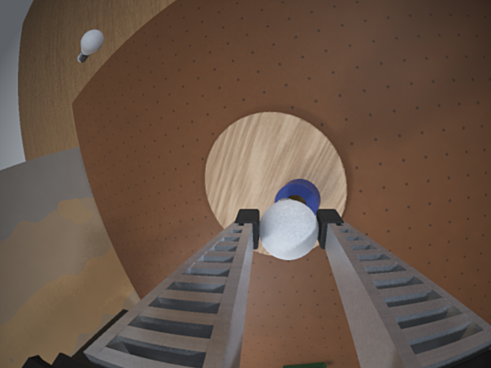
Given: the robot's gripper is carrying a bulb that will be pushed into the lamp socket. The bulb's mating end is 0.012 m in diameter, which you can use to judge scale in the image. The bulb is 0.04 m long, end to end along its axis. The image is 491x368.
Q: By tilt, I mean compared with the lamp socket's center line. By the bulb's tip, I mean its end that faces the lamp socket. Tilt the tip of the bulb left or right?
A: Right
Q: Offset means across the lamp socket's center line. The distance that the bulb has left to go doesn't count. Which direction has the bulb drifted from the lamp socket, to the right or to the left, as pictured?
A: It has drifted to the left.
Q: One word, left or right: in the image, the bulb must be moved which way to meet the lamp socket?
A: right
